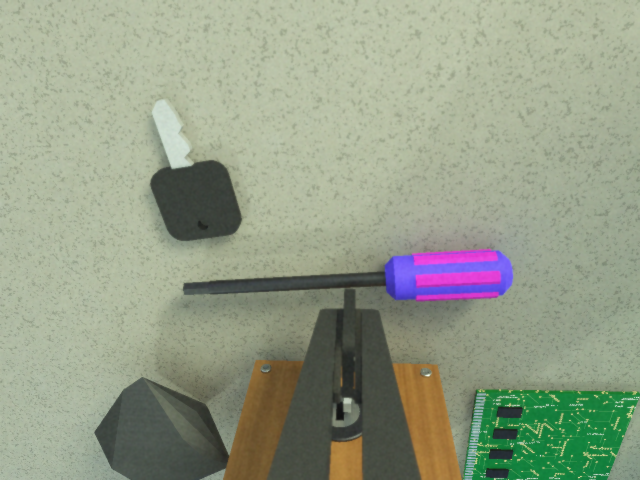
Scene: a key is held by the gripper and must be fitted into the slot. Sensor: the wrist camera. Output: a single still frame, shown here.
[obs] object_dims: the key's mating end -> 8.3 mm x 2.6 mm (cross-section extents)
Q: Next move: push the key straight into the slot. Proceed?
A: No. Swing the key's rear end 7 deg away from the camera, pivoting on its tip. Move the key 2.6 mm left. Then guide it straight in.
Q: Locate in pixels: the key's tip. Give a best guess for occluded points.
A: [347, 409]
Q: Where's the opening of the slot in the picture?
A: [340, 410]
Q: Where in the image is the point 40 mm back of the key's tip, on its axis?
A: [348, 333]
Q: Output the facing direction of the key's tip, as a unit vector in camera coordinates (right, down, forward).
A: [0.02, 0.81, 0.58]
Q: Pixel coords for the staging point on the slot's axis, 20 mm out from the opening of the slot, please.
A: [339, 370]
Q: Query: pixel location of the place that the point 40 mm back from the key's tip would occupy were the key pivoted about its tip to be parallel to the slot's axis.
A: [346, 323]
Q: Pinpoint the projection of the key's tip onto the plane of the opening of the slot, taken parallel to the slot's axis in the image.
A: [347, 411]
